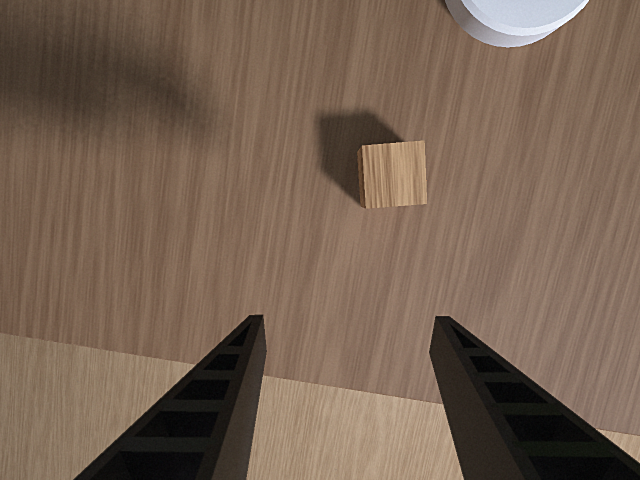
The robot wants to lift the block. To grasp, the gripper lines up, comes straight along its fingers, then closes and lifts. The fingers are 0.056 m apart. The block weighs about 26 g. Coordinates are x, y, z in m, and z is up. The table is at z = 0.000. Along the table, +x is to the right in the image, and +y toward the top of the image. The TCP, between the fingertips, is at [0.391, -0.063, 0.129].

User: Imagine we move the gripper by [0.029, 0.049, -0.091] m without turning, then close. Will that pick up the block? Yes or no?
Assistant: No

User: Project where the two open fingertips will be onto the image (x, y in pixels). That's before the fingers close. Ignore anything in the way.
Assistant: [341, 188] and [440, 188]

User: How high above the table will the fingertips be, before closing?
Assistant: 0.038 m

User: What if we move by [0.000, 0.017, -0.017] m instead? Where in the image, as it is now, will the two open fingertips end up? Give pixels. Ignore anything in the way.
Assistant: [271, 272] and [420, 273]

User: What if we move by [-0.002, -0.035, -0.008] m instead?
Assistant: [264, 416] and [416, 418]

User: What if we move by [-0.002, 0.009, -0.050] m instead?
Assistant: [278, 275] and [397, 275]

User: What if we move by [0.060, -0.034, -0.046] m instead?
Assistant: [408, 365] and [527, 366]
